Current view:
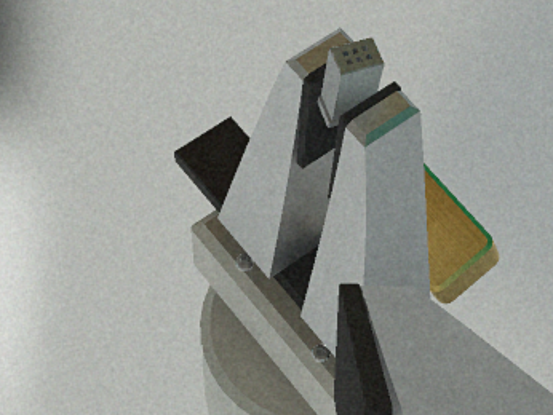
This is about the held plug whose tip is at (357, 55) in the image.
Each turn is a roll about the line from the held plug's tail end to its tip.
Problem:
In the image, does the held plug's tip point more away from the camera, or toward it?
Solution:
toward
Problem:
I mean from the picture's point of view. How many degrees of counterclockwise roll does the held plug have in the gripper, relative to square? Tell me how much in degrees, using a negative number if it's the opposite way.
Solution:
-18.3
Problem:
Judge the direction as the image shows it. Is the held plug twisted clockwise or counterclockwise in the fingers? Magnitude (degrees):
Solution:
18.3 degrees clockwise
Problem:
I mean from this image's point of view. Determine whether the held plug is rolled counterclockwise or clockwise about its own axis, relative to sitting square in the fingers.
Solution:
clockwise
